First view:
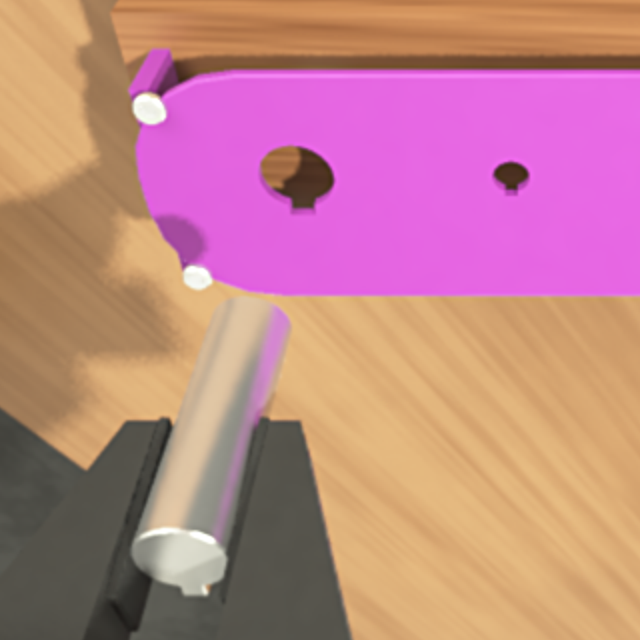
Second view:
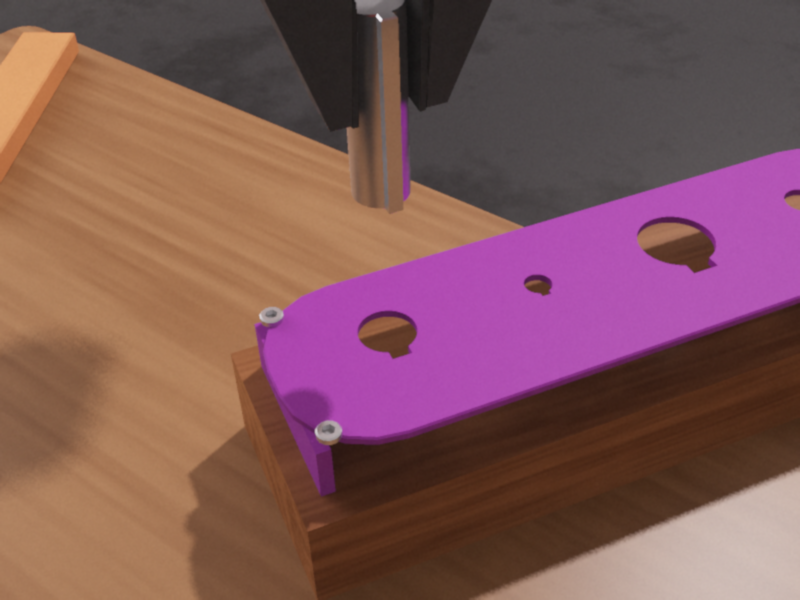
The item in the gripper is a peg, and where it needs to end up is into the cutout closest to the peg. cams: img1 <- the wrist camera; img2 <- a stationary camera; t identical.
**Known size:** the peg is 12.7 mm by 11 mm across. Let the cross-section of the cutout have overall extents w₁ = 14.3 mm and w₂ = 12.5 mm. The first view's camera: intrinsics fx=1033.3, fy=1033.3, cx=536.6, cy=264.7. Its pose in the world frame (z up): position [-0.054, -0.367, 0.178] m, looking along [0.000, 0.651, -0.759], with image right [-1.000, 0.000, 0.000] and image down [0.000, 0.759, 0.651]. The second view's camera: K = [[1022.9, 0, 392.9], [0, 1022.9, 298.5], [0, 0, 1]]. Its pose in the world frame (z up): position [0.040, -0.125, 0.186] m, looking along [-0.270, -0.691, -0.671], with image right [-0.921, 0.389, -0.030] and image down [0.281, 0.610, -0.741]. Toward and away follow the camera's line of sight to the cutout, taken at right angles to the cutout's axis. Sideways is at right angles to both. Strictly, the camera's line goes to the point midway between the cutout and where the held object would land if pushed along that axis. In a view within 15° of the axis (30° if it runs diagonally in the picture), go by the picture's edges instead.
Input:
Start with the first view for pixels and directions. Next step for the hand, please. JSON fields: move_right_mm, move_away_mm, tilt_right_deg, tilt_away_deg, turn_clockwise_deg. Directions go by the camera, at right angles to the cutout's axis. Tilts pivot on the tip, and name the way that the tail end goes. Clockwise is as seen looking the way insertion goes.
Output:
{"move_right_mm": 0.0, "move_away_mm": 0.4, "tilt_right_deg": 0, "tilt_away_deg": 0, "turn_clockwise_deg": 0}
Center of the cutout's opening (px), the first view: (296, 176)
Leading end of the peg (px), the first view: (252, 324)
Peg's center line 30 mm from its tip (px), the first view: (198, 502)
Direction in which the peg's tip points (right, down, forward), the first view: [0.00, -0.65, 0.76]
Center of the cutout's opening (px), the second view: (387, 331)
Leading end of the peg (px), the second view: (381, 191)
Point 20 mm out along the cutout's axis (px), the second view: (383, 256)
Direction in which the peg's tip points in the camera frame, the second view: [0.03, 0.74, 0.67]
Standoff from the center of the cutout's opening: 35.3 mm
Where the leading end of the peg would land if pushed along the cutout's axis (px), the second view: (387, 329)
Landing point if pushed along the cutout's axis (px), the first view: (297, 175)
